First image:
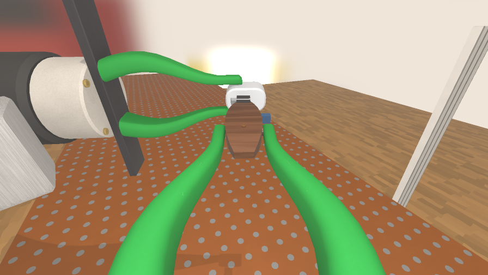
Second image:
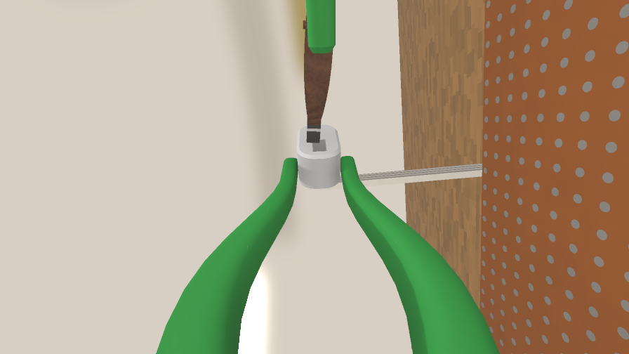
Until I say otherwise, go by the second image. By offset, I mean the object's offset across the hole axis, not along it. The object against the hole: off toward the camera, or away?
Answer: away
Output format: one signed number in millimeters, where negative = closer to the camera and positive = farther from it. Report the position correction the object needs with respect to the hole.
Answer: -4.3
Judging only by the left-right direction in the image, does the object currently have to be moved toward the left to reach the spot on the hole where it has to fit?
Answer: No
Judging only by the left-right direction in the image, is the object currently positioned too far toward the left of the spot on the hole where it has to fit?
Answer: Yes
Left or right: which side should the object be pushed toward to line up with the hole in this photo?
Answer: right
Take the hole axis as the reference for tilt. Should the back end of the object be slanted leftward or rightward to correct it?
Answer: It should be slanted leftward.
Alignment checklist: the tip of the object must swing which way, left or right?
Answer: right
